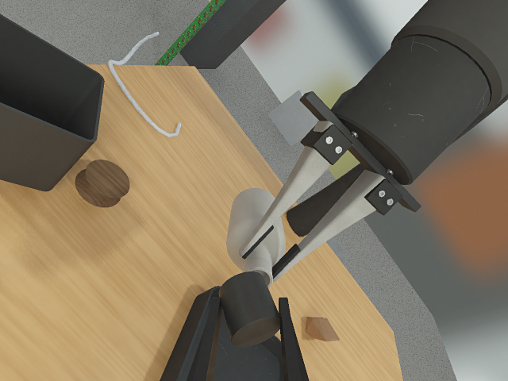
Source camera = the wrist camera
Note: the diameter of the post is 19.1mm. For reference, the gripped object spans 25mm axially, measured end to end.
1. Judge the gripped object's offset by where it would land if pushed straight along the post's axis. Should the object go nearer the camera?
No
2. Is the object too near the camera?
Yes
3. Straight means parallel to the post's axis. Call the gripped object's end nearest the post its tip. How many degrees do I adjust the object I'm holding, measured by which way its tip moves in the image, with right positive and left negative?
18°
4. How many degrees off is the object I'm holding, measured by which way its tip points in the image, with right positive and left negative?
-18°
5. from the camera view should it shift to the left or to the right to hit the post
to the right
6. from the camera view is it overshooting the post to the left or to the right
to the left
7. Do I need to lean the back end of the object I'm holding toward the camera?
Yes.
